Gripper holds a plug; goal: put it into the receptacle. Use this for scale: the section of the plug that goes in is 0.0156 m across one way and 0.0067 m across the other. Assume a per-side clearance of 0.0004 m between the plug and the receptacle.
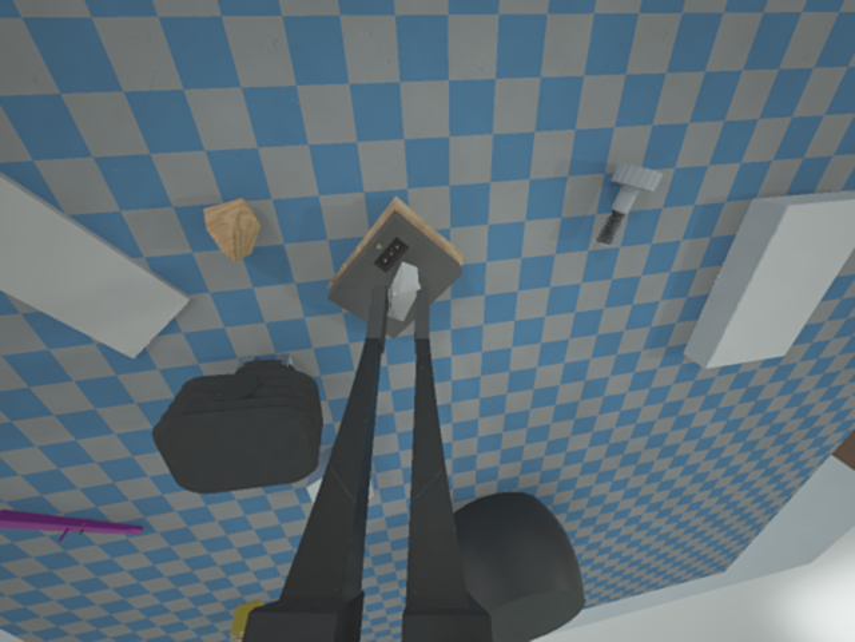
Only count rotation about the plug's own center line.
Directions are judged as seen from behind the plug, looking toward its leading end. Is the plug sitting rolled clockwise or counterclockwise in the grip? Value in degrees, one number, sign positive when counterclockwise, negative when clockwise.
-24.3
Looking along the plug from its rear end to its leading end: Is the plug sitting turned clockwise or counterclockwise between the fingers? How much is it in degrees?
24.3° clockwise
